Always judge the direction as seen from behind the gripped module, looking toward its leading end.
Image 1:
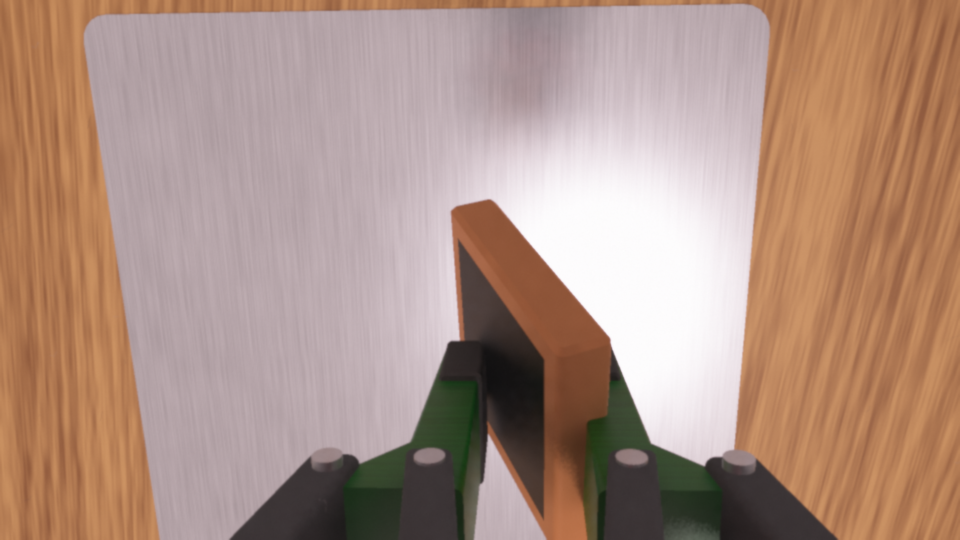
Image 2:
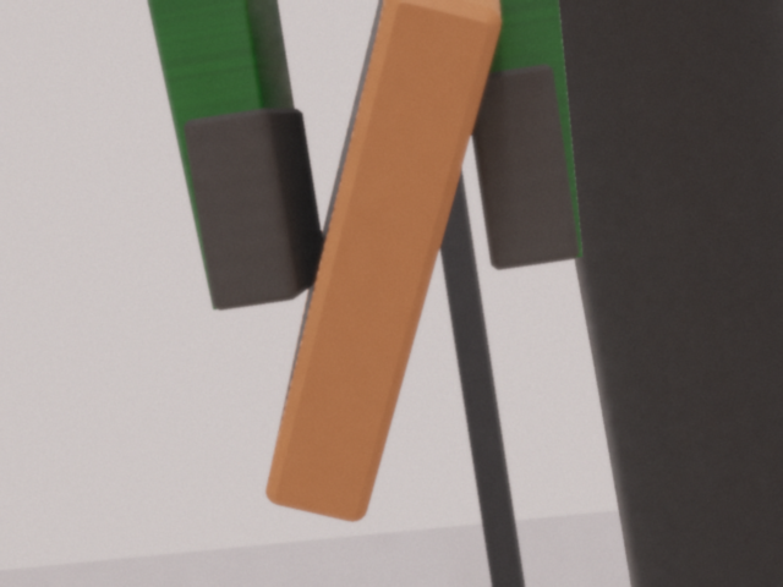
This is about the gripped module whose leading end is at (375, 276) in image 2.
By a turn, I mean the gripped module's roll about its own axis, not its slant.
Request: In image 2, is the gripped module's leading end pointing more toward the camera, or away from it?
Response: Toward

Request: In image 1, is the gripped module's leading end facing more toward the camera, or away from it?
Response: Away

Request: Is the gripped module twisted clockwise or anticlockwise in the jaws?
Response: Anticlockwise
